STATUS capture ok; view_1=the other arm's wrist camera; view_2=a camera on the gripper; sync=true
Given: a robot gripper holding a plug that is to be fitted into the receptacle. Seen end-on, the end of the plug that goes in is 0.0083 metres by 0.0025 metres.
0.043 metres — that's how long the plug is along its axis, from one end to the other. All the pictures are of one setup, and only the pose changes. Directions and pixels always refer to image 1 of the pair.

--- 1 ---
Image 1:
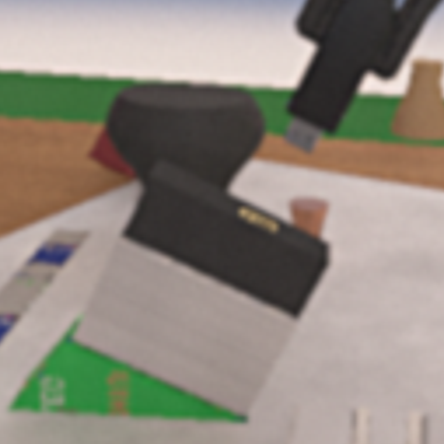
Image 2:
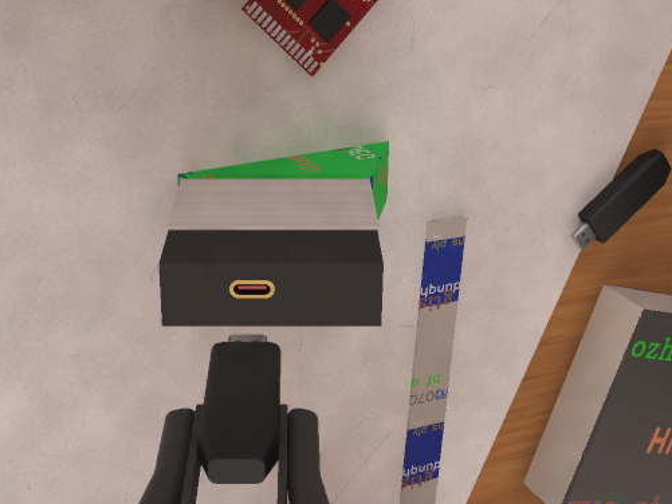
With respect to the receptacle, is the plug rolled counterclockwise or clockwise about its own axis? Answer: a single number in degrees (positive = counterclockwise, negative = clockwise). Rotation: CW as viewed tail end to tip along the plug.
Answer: 0
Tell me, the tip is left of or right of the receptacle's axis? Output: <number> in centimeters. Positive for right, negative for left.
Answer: 0.0
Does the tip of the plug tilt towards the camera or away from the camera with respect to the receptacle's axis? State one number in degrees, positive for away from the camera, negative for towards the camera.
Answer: 0
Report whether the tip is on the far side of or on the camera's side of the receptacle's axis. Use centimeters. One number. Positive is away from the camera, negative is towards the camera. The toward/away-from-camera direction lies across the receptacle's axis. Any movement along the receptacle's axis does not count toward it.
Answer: 0.0
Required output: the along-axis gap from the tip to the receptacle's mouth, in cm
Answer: 2.2

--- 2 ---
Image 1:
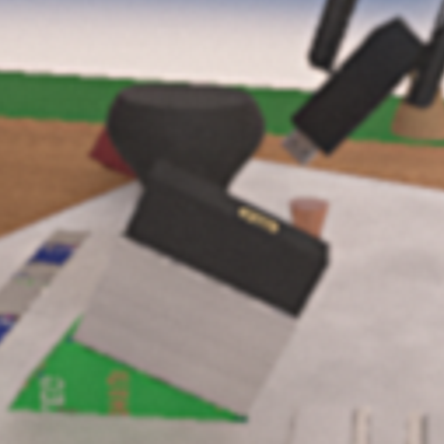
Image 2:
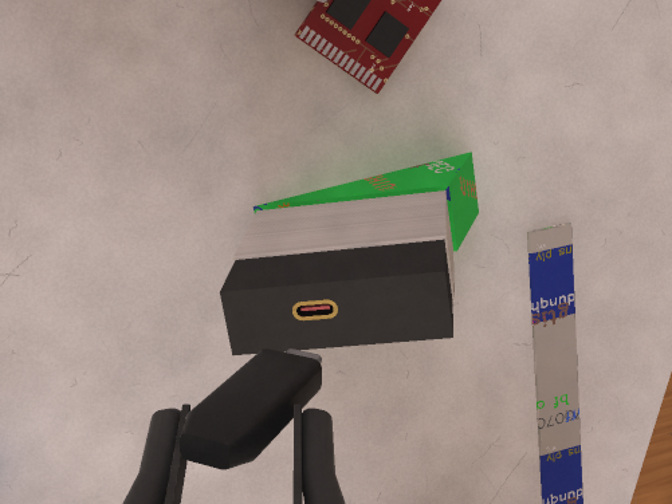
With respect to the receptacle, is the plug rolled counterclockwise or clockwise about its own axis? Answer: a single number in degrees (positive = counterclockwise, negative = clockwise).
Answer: -10
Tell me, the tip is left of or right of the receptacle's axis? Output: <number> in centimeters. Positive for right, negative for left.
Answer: 0.0
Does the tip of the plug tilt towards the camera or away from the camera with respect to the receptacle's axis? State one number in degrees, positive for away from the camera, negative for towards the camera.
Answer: 6
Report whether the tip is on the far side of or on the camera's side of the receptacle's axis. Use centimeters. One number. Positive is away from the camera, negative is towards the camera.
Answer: 0.1
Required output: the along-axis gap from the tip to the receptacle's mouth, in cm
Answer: 1.9
